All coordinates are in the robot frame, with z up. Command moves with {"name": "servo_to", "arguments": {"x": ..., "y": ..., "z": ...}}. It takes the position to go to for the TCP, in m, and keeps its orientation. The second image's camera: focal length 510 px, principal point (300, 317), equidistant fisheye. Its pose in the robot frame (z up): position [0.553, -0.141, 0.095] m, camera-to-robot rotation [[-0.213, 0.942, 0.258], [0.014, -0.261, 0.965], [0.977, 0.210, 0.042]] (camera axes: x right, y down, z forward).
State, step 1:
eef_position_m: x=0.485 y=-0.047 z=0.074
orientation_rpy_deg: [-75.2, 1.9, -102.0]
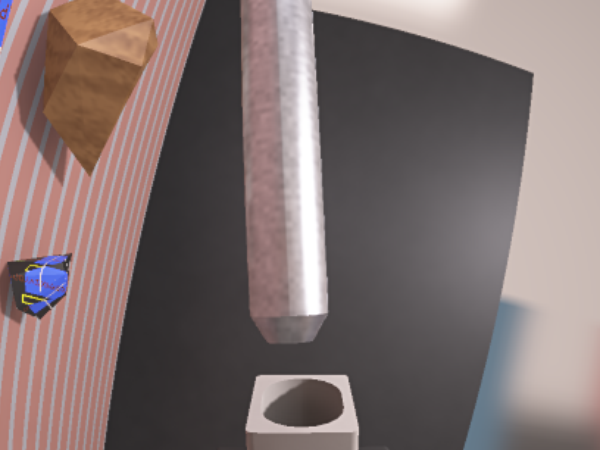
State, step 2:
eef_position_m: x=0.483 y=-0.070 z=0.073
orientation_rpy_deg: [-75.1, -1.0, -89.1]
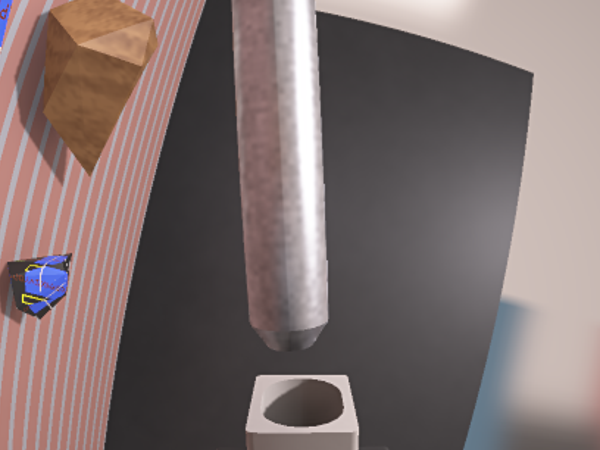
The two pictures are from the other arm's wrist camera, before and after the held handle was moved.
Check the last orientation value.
[-75.1, -1.0, -89.1]

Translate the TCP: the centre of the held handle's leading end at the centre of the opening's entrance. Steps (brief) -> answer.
Now at x=0.483 y=-0.070 z=0.073
Move by x=0.009 y=0.000 z=0.004
x: 0.483 + 0.009 = 0.492
y: -0.070 + 0.000 = -0.070
z: 0.073 + 0.004 = 0.077
Answer: {"name": "servo_to", "arguments": {"x": 0.492, "y": -0.070, "z": 0.077}}
